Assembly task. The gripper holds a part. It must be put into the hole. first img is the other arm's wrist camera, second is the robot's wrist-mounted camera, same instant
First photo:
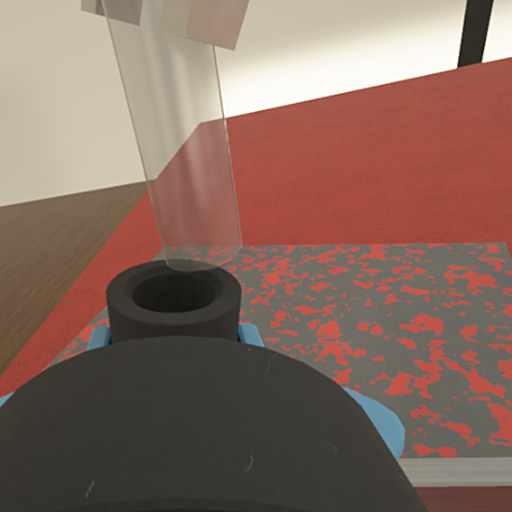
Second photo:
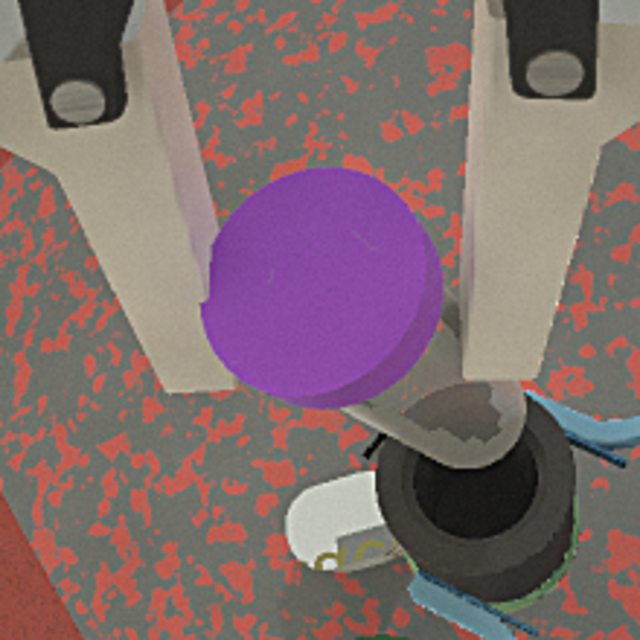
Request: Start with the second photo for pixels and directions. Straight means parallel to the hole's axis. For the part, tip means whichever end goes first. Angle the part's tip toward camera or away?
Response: toward
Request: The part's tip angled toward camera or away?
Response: away
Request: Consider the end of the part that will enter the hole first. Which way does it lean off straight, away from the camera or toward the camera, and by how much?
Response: Away from the camera, 7°
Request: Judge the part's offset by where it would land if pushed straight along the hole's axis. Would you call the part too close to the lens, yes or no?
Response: No
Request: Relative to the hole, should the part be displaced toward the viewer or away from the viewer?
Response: Toward the viewer
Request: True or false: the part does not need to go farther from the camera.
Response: True
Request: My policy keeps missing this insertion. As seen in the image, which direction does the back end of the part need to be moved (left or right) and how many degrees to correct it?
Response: Right, 9 degrees
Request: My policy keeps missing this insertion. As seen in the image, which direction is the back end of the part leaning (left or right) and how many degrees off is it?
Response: Left, 9 degrees
